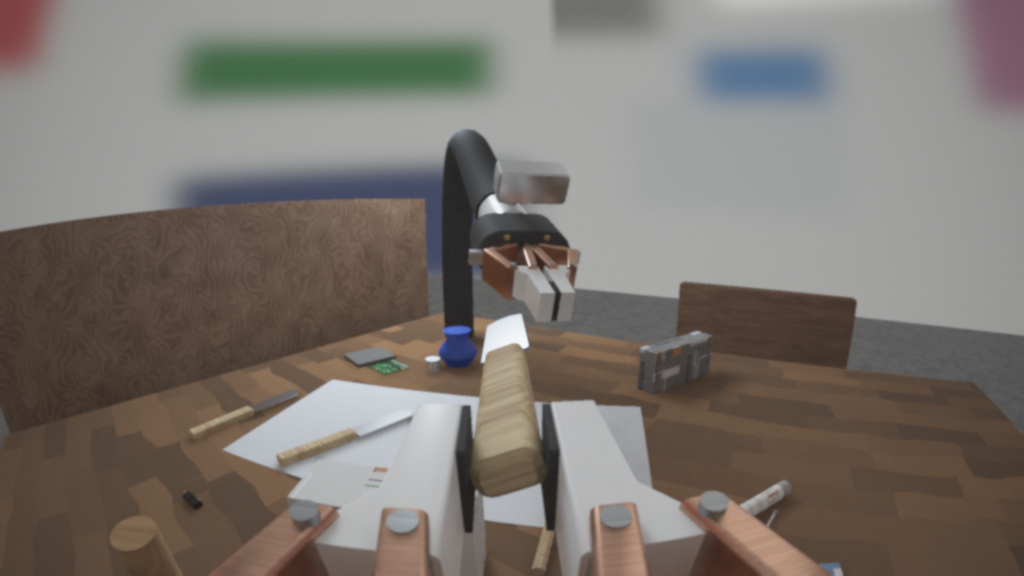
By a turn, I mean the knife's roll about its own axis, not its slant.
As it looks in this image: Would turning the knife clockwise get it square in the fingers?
Yes

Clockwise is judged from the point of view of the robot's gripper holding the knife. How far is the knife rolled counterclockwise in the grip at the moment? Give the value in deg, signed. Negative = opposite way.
19

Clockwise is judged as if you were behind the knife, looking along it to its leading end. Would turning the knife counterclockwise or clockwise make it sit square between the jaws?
Clockwise
